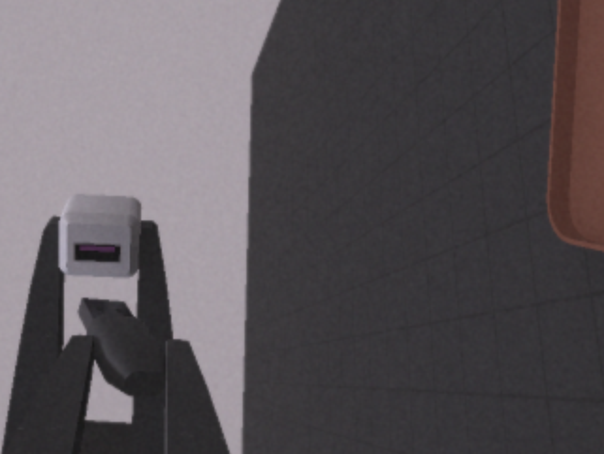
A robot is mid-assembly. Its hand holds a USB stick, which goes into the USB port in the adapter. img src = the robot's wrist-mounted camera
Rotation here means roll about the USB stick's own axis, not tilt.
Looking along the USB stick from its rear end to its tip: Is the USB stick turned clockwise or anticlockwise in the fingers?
clockwise
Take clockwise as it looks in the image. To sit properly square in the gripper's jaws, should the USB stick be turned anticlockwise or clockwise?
anticlockwise
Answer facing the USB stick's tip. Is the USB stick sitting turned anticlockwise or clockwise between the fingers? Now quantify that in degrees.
anticlockwise, 14°
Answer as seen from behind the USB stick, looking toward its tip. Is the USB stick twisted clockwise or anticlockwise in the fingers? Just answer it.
clockwise
